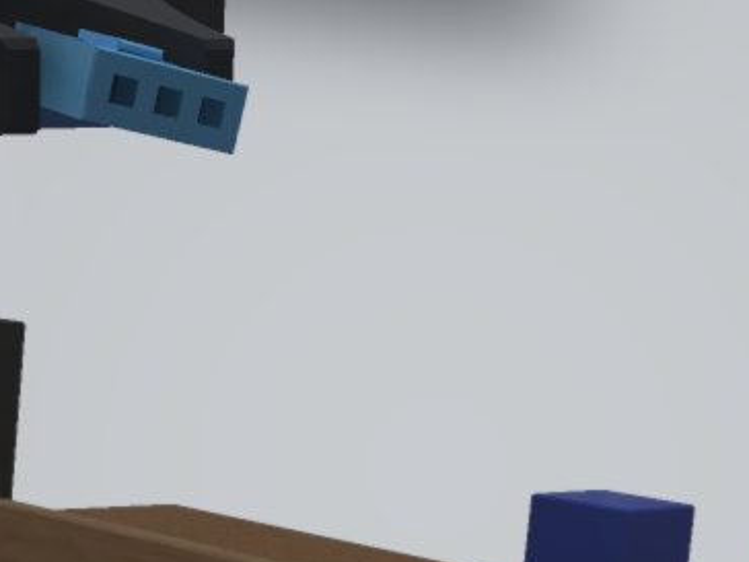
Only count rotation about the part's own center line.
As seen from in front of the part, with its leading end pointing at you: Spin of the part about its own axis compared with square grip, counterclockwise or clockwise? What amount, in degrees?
clockwise, 13°
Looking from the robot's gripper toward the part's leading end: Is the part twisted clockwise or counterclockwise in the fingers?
counterclockwise
